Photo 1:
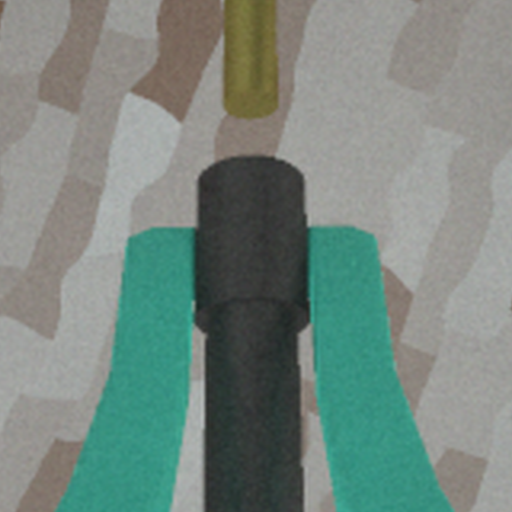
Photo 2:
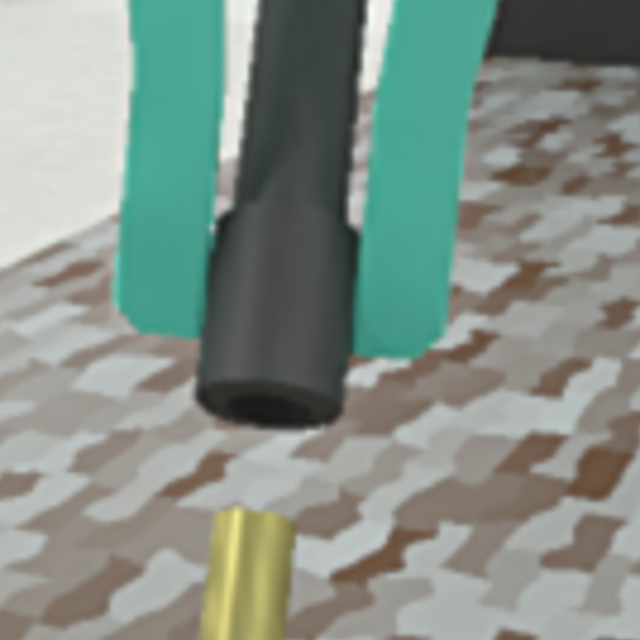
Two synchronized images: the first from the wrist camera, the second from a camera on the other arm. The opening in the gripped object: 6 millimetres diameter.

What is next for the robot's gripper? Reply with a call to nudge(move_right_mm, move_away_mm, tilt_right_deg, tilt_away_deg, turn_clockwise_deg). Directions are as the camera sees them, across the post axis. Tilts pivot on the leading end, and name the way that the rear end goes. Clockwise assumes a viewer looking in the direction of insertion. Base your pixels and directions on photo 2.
nudge(0.0, 0.0, 0, 0, 0)
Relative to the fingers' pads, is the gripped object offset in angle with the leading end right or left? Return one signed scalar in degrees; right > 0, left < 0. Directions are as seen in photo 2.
0.0
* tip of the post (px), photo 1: [250, 105]
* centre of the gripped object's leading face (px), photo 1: [251, 179]
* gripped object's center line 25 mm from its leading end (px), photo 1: [253, 472]
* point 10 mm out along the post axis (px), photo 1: [251, 202]
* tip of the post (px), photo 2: [255, 521]
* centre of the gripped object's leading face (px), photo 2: [267, 409]
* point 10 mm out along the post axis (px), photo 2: [271, 377]
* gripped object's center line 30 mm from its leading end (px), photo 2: [311, 18]
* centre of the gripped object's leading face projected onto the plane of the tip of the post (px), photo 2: [255, 521]
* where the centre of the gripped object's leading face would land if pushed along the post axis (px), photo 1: [250, 105]
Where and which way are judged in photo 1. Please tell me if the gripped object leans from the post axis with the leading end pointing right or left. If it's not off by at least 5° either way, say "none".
none
